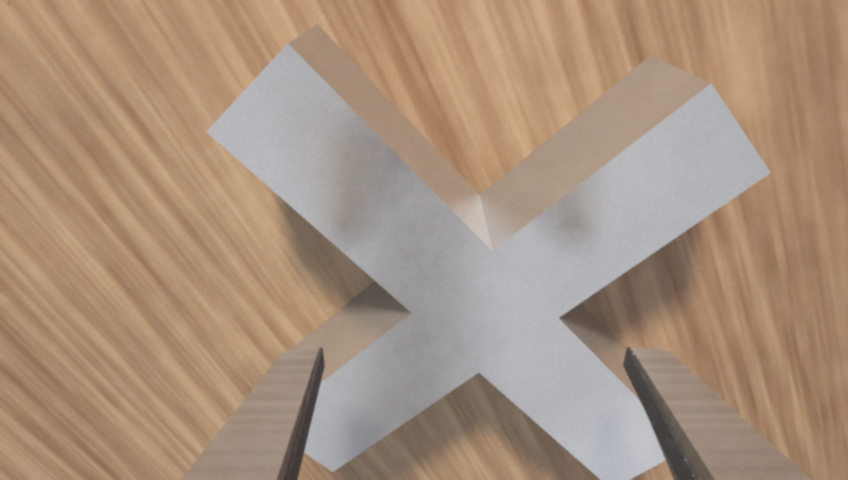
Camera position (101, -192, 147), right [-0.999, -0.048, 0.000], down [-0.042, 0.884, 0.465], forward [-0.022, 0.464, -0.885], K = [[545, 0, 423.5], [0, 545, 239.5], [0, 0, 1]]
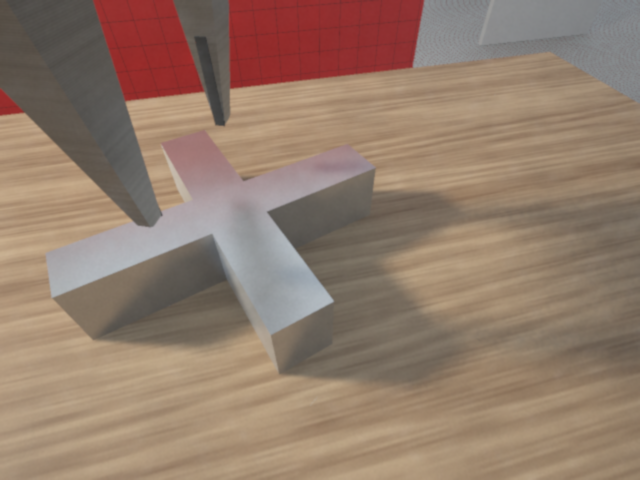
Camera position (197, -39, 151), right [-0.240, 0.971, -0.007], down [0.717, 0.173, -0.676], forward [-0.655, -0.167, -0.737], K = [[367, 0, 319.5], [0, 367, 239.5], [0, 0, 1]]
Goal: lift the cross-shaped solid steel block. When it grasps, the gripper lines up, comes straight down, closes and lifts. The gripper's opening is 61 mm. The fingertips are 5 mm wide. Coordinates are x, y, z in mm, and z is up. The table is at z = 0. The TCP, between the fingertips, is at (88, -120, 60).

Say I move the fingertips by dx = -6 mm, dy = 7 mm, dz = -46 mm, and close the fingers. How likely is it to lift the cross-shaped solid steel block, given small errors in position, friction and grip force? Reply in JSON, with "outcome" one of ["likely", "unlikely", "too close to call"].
{"outcome": "too close to call"}

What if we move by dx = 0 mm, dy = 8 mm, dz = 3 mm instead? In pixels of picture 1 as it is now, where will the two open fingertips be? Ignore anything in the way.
(322, 396) and (621, 395)

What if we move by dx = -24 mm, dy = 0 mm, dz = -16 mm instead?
(438, 315) and (704, 315)
